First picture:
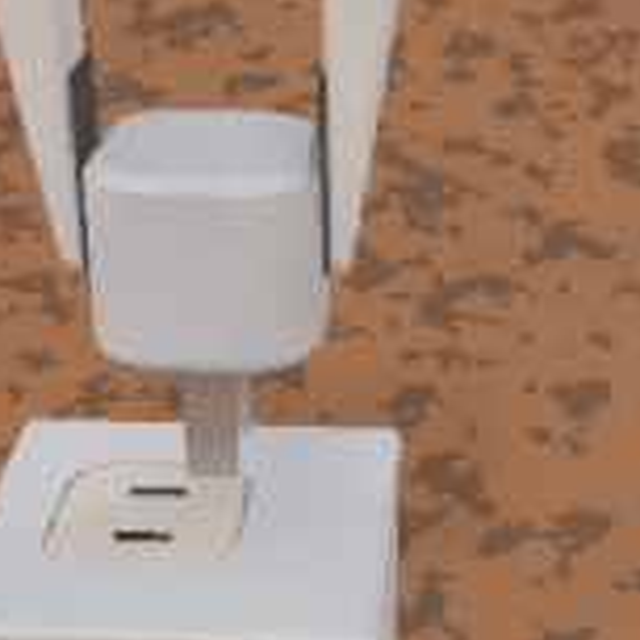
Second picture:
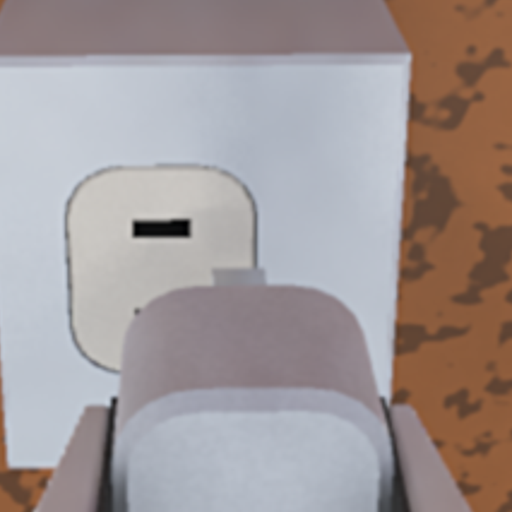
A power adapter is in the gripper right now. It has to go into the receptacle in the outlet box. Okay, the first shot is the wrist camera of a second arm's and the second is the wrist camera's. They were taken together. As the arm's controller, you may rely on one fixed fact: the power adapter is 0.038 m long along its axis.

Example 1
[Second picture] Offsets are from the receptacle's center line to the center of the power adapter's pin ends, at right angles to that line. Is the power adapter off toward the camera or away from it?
away
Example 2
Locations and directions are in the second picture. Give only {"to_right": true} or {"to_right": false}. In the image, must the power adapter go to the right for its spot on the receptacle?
{"to_right": false}
